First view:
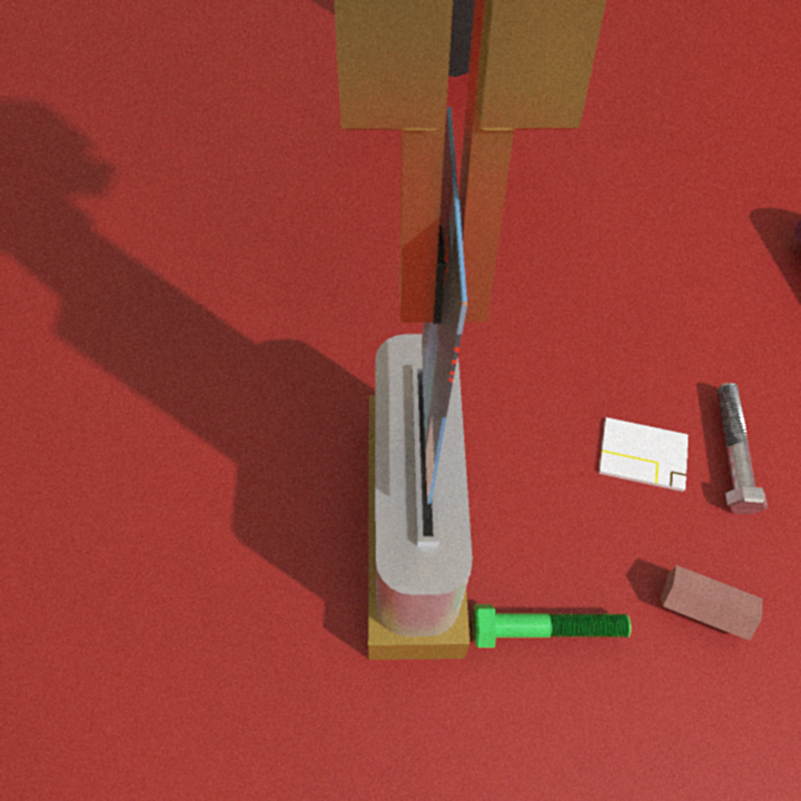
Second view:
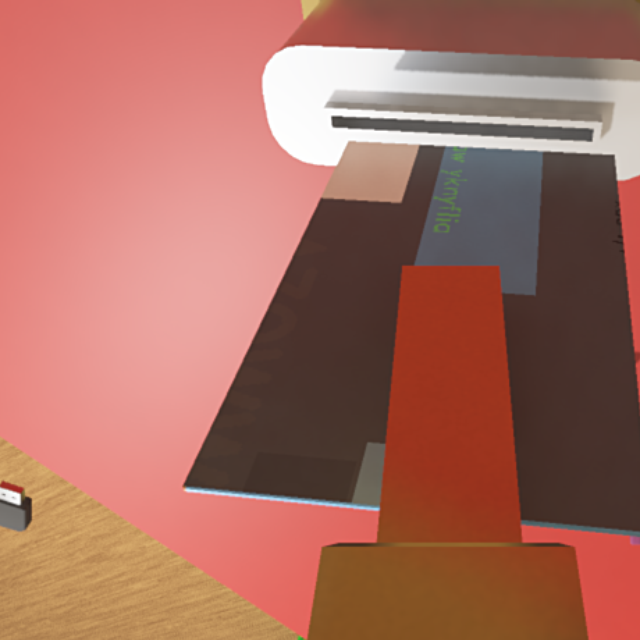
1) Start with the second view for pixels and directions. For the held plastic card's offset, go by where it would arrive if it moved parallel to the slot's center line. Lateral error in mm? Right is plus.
4.8 mm
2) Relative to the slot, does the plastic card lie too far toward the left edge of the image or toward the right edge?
It lies too far toward the right edge.
